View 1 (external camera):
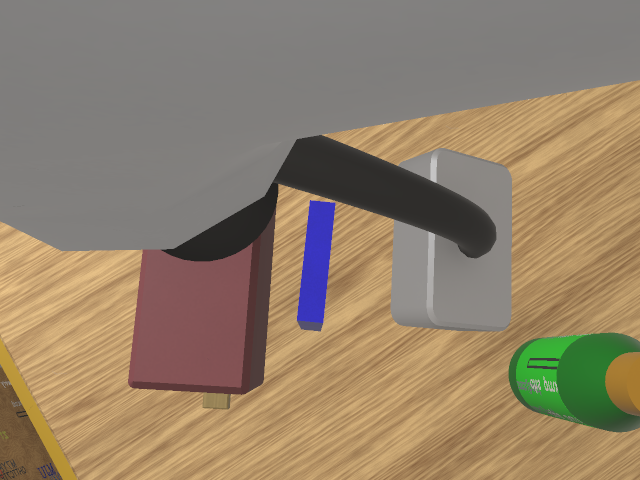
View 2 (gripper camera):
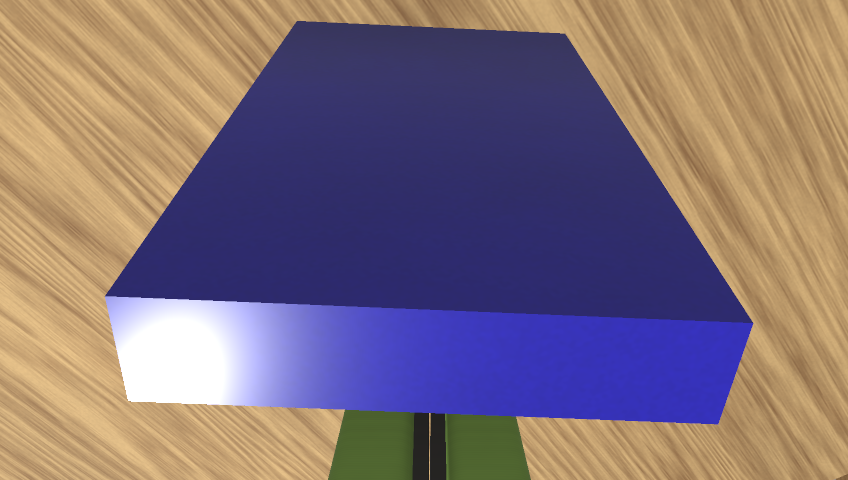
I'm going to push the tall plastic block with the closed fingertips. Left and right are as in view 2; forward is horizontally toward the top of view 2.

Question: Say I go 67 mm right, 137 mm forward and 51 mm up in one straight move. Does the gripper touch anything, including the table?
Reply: Yes.
